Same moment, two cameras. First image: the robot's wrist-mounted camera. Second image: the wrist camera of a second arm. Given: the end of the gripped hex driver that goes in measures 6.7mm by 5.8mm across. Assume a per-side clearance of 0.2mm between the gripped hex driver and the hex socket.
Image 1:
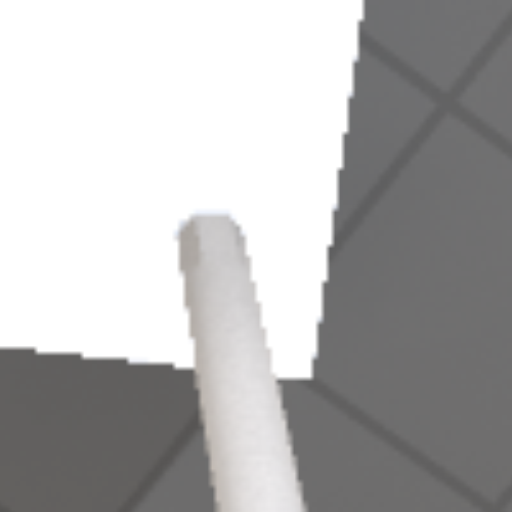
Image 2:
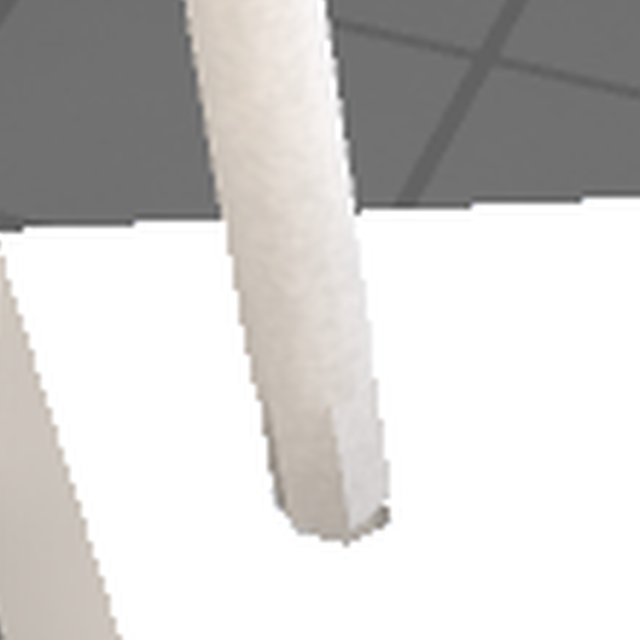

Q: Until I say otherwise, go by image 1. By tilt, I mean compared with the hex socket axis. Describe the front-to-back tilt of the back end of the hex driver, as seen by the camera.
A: Leaning away from the camera
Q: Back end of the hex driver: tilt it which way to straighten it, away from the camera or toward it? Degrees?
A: Toward the camera, 14°
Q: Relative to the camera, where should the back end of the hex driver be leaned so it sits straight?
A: Toward the camera
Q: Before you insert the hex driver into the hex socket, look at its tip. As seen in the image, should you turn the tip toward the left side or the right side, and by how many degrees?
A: The right side, 6 degrees
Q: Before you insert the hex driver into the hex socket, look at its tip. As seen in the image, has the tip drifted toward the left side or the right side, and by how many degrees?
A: The left side, 6 degrees
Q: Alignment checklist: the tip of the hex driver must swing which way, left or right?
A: right
